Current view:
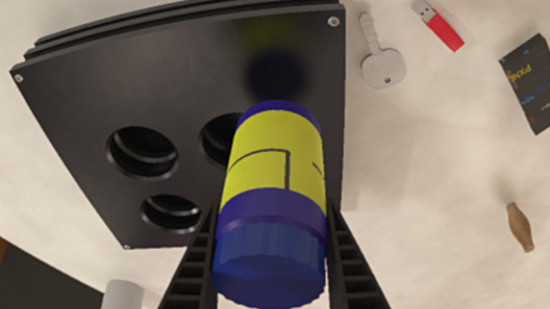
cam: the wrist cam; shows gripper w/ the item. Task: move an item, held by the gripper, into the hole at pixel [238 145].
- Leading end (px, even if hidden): (278, 132)
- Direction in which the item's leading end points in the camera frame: [0.06, -0.73, 0.68]

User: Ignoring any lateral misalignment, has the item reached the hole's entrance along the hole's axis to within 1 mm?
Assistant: No
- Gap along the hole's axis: 21 mm
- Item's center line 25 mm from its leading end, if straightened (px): (279, 170)
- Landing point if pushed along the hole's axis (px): (277, 106)

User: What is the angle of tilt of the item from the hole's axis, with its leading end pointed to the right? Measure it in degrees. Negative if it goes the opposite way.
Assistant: 4

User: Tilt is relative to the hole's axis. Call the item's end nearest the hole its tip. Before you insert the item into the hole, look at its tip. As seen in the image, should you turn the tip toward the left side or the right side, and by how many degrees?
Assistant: The left side, 4 degrees

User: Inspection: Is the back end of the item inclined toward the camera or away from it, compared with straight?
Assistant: The back end is inclined 3° toward the camera.

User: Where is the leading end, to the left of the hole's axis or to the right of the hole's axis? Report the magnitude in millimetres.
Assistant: Right, 21 mm

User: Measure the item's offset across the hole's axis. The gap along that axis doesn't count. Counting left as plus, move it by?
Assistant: 21 mm

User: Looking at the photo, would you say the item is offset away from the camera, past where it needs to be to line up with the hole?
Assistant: No

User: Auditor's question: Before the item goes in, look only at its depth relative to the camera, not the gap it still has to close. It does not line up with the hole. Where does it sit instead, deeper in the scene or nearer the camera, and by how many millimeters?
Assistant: Nearer the camera, 28 mm
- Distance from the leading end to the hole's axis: 35 mm
